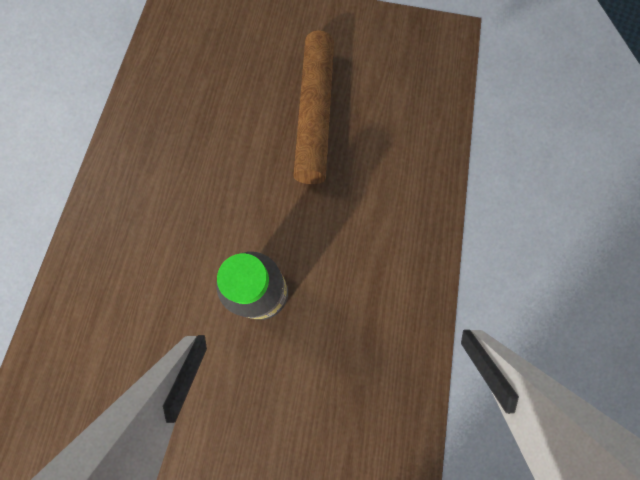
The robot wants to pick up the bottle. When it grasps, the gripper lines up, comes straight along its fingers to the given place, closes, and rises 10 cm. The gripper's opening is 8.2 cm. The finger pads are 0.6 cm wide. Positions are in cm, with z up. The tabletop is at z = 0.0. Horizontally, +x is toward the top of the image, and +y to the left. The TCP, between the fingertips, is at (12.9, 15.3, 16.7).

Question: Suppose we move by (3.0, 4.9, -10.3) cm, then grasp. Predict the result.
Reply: It's held firmly, and lifts cleanly.

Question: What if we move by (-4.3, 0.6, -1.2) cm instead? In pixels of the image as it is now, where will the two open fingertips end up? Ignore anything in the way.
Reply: (189, 479) and (442, 471)

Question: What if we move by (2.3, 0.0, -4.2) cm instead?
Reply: (237, 285) and (418, 282)

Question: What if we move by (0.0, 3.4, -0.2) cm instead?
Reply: (103, 341) and (356, 336)

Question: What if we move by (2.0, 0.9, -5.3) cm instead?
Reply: (222, 295) and (392, 292)

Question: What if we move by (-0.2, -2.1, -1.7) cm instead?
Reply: (277, 345) and (499, 340)

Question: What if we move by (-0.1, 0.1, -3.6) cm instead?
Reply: (227, 342) and (423, 338)

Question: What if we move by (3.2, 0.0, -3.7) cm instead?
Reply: (236, 264) and (419, 262)

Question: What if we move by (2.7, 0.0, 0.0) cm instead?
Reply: (212, 258) and (453, 254)
